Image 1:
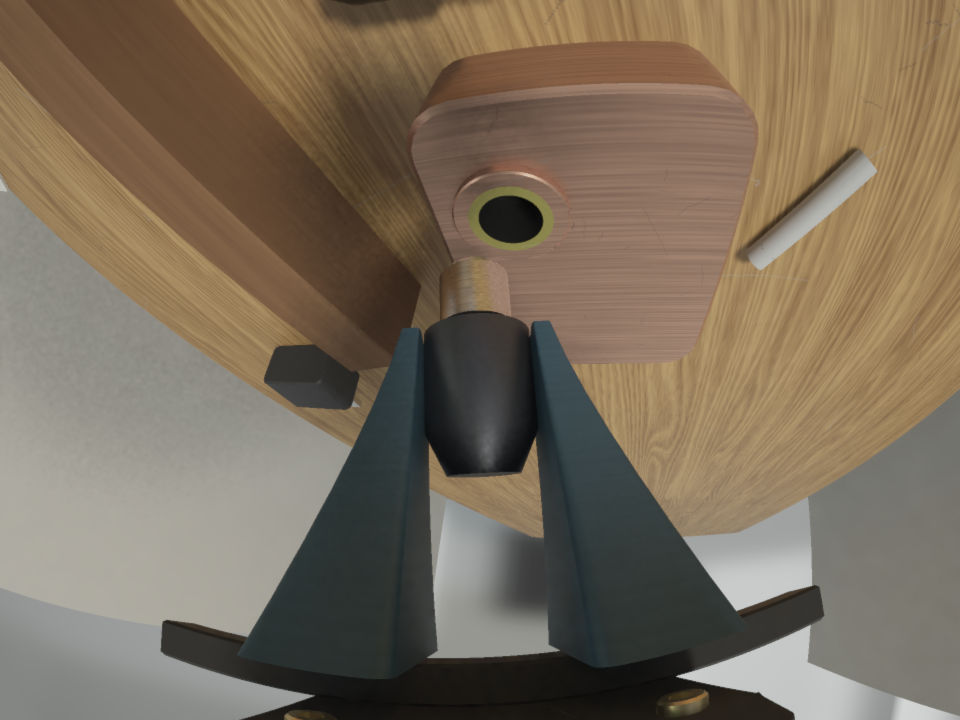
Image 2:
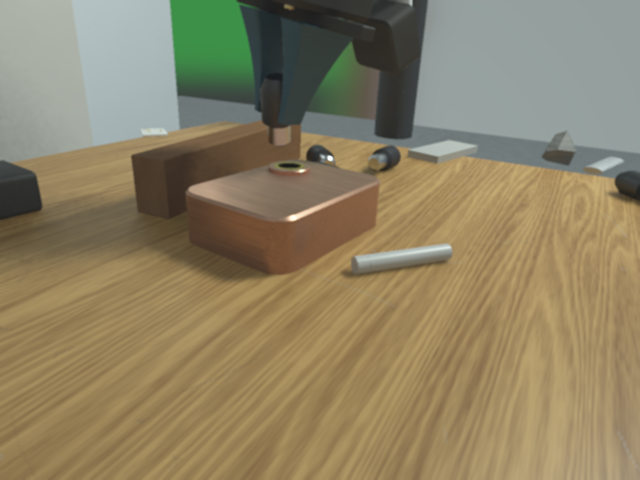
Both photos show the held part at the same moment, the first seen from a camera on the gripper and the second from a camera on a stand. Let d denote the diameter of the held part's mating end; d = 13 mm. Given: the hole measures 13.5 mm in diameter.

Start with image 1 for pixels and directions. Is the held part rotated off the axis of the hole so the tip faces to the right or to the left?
left
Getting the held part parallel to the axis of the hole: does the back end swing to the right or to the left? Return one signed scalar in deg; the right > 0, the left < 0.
-10
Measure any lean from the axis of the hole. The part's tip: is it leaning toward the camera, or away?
toward
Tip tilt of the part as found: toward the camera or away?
As found, the tip is tilted 9° toward the camera.
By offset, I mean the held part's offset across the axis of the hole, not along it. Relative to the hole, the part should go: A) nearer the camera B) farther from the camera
A
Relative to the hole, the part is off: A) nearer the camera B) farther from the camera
B
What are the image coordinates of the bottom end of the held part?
[473, 269]
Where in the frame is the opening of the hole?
[510, 220]
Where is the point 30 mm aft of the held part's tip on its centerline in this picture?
[481, 424]
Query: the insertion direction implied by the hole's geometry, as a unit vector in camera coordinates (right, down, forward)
[0.12, -0.86, 0.49]
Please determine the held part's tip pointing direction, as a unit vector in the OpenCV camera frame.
[-0.05, -0.94, 0.34]
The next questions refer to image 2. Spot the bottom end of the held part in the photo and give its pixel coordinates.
[279, 143]
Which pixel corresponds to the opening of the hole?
[289, 165]
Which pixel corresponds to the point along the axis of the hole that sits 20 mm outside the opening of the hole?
[289, 131]
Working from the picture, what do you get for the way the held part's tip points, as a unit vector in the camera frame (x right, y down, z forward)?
[-0.02, 0.80, 0.60]
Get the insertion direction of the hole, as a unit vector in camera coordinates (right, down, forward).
[-0.04, 0.92, 0.40]
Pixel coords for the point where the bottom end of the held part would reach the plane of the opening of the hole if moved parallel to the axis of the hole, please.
[279, 164]
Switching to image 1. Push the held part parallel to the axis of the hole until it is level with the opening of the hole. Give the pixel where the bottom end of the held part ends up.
[480, 227]
